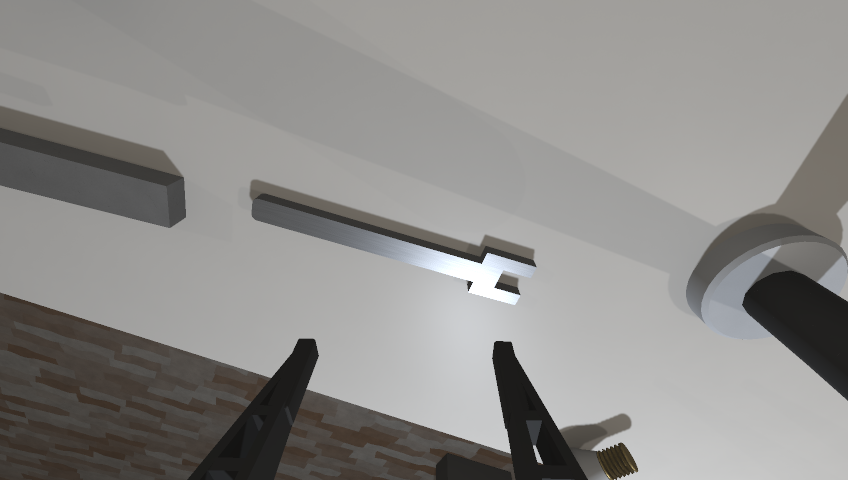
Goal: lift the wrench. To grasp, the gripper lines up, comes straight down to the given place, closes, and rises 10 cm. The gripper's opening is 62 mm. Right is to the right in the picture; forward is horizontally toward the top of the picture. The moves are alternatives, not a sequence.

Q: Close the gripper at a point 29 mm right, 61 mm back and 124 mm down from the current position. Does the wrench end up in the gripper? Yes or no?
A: No

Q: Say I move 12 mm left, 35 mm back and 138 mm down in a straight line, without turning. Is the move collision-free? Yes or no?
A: No

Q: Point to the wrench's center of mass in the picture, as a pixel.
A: [408, 249]

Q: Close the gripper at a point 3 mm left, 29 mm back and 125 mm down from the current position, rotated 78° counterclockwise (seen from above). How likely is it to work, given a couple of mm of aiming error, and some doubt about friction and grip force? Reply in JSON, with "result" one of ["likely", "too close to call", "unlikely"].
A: {"result": "likely"}

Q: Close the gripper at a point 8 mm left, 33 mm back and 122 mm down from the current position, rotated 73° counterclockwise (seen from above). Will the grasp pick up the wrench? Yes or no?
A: Yes

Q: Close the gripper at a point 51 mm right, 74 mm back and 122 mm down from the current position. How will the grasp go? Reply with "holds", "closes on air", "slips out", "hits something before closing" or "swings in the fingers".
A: slips out

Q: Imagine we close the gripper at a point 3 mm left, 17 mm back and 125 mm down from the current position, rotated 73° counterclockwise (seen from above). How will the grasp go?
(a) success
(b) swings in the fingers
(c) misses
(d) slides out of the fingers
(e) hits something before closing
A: a

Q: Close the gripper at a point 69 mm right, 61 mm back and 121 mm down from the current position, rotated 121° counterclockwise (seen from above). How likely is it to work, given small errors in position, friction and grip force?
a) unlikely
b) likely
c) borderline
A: a

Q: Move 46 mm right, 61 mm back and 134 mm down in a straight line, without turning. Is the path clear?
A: No.

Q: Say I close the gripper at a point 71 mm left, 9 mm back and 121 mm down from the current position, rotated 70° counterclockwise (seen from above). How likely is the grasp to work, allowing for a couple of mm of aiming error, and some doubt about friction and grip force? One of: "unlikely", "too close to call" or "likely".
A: too close to call

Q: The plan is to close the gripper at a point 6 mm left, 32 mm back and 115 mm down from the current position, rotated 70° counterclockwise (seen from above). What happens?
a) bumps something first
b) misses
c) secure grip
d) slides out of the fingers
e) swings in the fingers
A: b

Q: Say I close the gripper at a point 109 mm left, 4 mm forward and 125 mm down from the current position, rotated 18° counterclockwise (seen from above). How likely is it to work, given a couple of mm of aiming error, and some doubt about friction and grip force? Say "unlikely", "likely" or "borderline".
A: unlikely

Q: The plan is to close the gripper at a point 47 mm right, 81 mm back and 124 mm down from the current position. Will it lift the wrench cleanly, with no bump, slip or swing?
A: No

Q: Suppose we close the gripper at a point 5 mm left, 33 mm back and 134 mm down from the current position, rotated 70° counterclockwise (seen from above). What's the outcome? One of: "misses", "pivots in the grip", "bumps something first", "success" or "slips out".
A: bumps something first

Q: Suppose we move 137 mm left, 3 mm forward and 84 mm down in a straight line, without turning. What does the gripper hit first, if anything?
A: Nothing
